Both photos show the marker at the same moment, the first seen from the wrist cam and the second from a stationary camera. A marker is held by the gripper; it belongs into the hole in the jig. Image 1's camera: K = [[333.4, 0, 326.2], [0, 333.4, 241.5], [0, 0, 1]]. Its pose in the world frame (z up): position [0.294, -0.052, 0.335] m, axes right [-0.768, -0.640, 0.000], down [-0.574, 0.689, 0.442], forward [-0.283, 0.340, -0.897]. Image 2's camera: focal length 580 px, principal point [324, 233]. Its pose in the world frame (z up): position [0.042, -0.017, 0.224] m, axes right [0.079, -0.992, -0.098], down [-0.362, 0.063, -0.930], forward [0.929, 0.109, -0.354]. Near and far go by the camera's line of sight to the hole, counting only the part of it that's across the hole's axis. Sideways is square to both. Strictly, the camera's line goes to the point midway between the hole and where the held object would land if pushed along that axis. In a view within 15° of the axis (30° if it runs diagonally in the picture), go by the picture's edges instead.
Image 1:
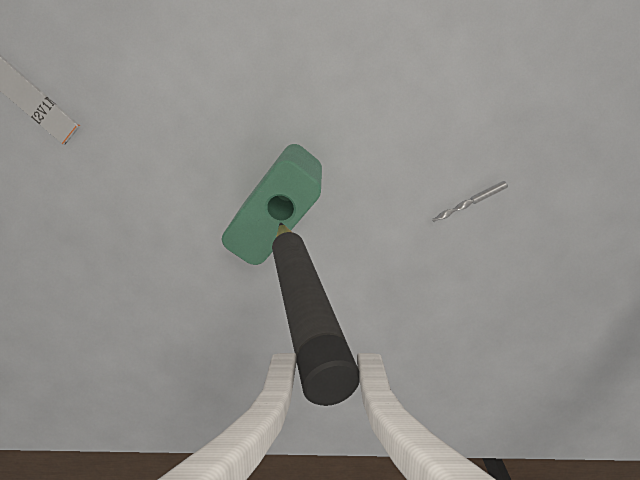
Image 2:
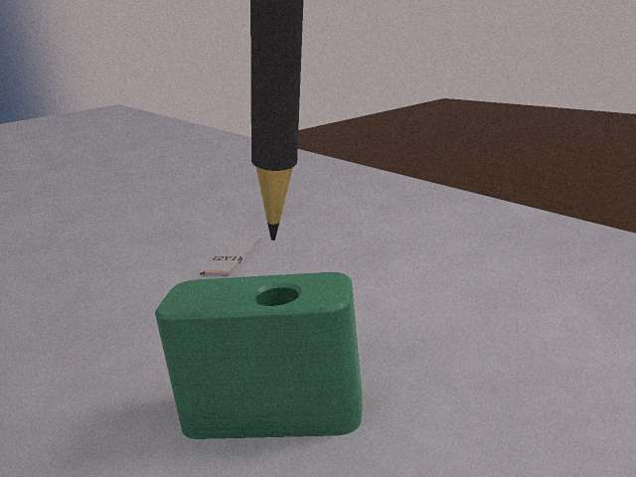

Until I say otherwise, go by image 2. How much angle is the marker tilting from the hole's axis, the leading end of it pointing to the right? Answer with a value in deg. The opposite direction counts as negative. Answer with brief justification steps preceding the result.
Leading end at [273, 239]
50 mm back along its center line: [275, 124]
If it were straight, that would be at [256, 118]
The difference has a component of 17.4 px to the right
At about 2.67 px/mm, that's 17.4 / 2.67 = 6.5 mm
Its rear end leans asin(6.5 / 50) = 7° that way, so its leading end points to the left
=> -7

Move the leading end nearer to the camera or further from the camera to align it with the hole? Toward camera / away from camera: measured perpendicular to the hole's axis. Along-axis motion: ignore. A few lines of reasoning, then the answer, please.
Image 2: leading end at [273, 239], hole at [276, 293]
Image 1: leading end at [280, 223], hole at [280, 209]
Let g be the gap along the axis, d the offset away from image 2's camera, and s the offset to the right in image 2
s ≈ 1.7 mm
In image 2 it looks 22.3 mm out along the axis: 0.9 g + 0.44 d = 22.3
In image 1 it looks 3.3 mm across the axis (right is positive): -0.99 d + 0.1 s = 3.3
Solving: g = 26.3 mm, d = -3.2 mm
=> Further

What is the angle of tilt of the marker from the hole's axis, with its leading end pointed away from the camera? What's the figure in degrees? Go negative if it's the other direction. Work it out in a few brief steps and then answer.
If it were straight, the marker would be seen about 69° from end-on
It's seen about 58° from end-on
Its rear end leans 69 - 58 = 11° nearer to the camera, so its leading end points further from the camera
=> 11

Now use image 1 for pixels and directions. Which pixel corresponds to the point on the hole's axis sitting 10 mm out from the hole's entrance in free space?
[278, 214]

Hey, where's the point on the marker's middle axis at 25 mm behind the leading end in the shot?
[285, 239]

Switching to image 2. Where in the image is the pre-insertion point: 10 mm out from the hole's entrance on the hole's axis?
[273, 272]

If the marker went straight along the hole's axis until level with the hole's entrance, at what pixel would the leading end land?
[281, 296]

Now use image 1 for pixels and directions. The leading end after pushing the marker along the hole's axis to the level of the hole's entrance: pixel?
[285, 208]

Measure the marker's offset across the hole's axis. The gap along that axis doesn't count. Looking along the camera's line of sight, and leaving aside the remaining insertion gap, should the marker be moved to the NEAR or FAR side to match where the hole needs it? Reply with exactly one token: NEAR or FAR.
FAR

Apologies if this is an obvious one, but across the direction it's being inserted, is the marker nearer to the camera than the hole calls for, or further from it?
nearer
